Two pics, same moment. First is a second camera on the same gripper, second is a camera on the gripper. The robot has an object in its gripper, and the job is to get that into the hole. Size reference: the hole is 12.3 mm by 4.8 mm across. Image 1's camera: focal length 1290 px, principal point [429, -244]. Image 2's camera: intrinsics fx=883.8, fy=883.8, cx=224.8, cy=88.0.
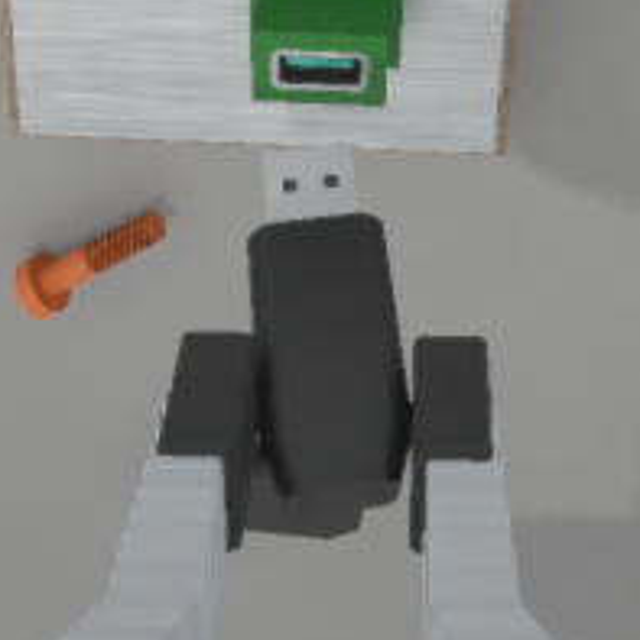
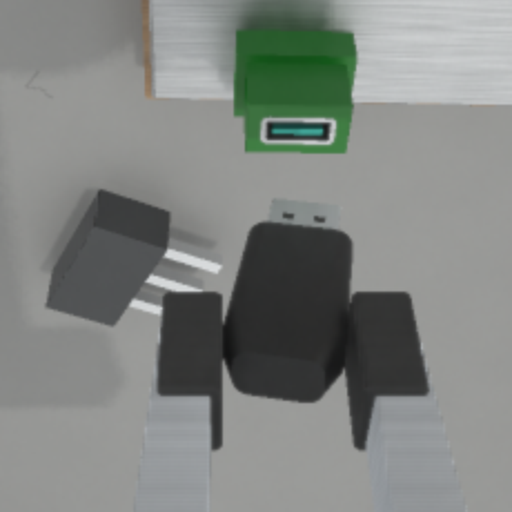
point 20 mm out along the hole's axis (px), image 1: [308, 159]
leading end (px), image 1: [306, 155]
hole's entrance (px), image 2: [298, 131]
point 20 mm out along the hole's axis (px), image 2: [305, 208]
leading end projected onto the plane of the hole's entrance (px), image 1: [318, 66]
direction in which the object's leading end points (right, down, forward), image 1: [-0.16, -0.62, 0.76]
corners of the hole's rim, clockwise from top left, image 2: [266, 120], [331, 122], [328, 140], [265, 139]
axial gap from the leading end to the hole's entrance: 2.01 cm
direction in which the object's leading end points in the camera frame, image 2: [0.17, -0.37, 0.91]
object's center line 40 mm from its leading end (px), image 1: [340, 469]
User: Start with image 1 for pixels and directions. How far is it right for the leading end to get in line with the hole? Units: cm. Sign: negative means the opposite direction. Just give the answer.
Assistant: +0.02
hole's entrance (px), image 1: [319, 70]
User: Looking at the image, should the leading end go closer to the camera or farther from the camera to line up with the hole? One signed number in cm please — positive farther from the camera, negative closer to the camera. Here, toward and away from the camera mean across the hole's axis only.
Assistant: +0.08
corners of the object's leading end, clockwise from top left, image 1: [260, 150], [351, 140], [351, 160], [261, 170]
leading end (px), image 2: [306, 212]
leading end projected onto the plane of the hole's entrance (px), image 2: [298, 134]
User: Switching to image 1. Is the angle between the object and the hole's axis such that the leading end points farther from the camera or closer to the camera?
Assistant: closer
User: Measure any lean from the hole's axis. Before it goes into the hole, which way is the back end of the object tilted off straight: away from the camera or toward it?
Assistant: The back end is tilted 16° away from the camera.
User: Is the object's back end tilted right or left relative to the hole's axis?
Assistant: right
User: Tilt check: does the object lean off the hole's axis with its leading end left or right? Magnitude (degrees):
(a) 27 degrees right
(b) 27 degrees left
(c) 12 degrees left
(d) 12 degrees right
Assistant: c
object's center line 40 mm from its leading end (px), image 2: [280, 362]
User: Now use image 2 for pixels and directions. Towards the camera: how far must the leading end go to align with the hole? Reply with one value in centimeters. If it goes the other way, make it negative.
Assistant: +0.08
